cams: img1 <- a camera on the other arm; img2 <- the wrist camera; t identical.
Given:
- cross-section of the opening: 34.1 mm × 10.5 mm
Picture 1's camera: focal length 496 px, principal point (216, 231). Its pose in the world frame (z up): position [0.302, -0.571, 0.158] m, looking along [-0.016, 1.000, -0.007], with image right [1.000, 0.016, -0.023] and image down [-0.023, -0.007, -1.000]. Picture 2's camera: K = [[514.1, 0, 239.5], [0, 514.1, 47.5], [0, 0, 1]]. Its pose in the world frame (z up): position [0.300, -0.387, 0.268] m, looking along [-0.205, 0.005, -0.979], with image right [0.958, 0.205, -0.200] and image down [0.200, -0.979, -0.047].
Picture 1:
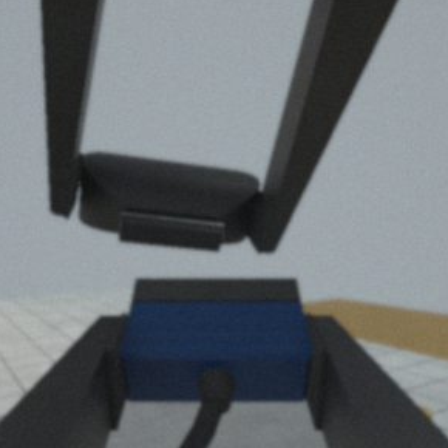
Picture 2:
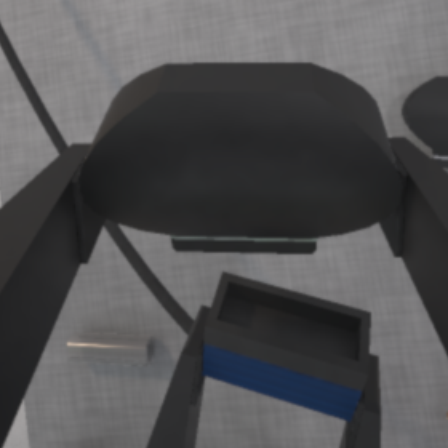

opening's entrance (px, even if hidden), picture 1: (216, 301)
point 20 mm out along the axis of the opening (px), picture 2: (299, 268)
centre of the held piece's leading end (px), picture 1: (171, 237)
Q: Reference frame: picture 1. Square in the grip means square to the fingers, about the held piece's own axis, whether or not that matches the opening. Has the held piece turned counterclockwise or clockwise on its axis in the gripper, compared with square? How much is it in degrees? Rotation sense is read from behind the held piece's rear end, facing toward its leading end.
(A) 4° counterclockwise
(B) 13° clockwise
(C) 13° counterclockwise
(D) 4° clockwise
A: D
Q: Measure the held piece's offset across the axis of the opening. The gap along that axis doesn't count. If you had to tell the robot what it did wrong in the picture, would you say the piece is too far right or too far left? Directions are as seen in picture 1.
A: I'd say it's too far left.
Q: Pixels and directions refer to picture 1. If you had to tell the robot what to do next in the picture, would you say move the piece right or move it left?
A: I'd say move it right.
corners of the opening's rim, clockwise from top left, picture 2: (228, 281), (361, 318), (359, 361), (216, 319)
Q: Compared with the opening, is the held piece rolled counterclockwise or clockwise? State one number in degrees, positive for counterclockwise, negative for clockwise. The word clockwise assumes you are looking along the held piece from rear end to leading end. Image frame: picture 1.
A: 11
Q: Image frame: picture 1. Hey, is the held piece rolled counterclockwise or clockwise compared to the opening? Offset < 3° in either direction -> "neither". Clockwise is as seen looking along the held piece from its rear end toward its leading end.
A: counterclockwise
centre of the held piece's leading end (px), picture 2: (244, 240)
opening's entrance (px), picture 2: (289, 318)
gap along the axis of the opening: 26.2 mm
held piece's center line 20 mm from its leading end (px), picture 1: (169, 204)
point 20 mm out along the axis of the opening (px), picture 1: (216, 253)
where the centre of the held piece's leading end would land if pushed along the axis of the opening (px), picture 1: (164, 298)
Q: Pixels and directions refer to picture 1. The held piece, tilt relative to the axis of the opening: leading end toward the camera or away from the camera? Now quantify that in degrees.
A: toward, 2°
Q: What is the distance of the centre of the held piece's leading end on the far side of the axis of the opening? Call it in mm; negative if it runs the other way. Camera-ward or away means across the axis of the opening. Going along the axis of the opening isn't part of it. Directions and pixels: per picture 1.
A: 0.0
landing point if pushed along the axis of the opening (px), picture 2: (237, 308)
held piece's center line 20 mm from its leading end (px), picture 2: (241, 171)
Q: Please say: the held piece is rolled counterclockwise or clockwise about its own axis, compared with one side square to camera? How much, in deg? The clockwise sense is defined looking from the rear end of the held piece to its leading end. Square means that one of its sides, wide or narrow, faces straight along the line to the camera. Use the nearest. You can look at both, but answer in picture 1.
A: counterclockwise, 12°
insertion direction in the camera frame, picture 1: [0.00, 0.56, -0.83]
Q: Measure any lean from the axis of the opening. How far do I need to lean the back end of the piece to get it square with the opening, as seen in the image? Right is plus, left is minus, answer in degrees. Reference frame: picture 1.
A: 6°
